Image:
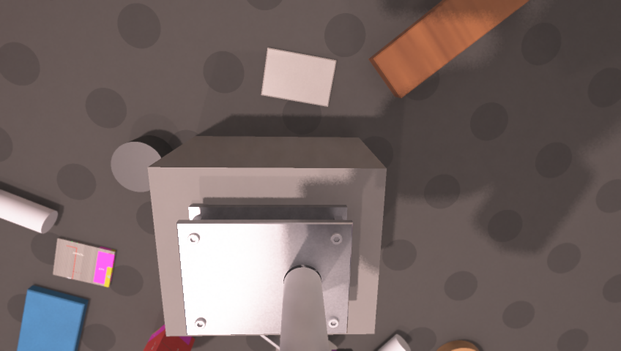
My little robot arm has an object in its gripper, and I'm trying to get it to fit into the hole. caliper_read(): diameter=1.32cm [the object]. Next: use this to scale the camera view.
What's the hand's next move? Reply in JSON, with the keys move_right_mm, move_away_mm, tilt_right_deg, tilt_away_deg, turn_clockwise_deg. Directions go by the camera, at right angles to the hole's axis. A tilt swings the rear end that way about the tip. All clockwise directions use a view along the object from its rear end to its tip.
{"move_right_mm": 0.0, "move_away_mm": 0.0, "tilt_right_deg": 0, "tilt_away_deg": 0, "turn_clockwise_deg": 0}
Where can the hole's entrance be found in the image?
(302, 281)
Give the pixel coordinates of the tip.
(302, 284)
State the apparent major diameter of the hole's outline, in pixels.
38 px
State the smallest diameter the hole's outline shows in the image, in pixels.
33 px
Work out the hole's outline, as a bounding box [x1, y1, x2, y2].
[283, 264, 321, 298]
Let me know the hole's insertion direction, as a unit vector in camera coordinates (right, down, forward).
[-0.03, -0.28, 0.96]
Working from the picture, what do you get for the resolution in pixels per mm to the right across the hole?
2.8
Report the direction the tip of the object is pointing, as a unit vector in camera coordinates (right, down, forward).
[-0.04, -0.28, 0.96]
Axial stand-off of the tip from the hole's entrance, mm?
1.5 mm
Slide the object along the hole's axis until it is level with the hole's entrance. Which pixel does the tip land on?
(302, 281)
